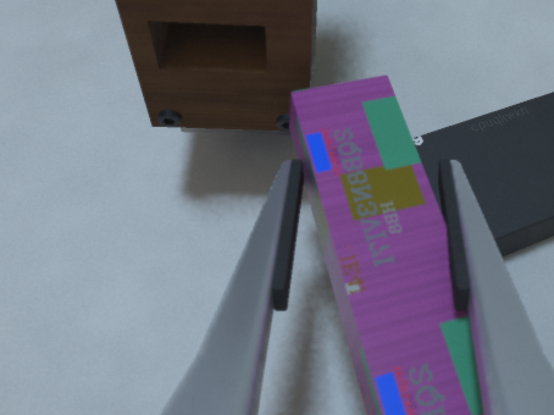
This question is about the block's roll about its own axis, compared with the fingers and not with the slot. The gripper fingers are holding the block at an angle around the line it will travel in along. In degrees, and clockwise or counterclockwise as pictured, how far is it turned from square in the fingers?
7 degrees, clockwise
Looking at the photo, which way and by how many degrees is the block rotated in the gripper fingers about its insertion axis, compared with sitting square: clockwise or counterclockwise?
clockwise, 7°
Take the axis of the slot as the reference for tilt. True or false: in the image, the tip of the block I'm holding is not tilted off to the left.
False
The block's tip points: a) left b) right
a
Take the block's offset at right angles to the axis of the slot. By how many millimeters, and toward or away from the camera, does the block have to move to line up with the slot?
8.4 mm toward the camera.
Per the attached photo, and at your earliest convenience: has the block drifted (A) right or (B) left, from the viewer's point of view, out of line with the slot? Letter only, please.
A
